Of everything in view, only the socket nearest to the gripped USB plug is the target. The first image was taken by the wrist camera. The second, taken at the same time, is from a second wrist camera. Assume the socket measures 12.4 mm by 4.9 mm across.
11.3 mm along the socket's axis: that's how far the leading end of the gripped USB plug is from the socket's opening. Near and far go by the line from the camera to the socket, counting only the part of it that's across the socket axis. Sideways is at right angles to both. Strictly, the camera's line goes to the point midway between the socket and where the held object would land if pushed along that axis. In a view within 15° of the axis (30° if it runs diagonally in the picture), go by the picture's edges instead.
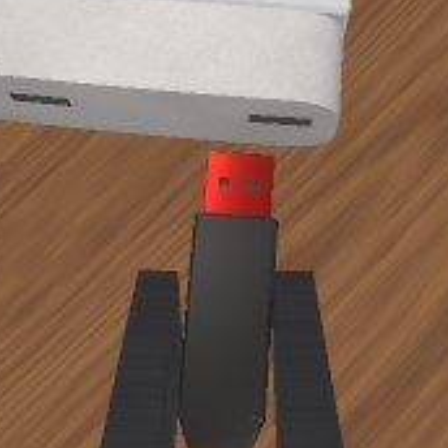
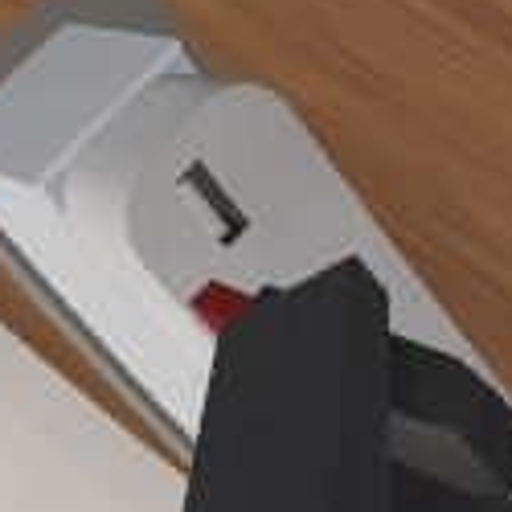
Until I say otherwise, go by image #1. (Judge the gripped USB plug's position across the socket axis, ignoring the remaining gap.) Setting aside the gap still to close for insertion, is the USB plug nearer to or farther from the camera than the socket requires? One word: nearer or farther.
nearer

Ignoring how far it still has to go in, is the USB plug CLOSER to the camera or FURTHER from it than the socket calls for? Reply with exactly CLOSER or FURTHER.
CLOSER

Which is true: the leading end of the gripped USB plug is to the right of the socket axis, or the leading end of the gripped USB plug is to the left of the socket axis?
left

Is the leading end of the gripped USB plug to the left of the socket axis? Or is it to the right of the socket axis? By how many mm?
left, 6.7 mm

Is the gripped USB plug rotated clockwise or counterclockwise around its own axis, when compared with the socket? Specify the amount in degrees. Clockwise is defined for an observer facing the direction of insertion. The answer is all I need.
0°

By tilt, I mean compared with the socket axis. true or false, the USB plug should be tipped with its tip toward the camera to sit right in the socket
true

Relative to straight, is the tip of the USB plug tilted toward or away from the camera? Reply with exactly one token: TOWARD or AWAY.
AWAY
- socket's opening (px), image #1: (280, 120)
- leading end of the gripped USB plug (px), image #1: (241, 156)
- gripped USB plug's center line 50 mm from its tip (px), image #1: (220, 432)
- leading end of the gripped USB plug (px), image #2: (226, 321)
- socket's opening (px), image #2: (212, 204)
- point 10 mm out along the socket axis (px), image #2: (253, 216)
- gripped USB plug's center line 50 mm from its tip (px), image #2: (482, 435)
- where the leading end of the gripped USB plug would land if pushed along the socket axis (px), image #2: (181, 302)
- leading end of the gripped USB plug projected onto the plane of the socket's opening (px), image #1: (246, 98)
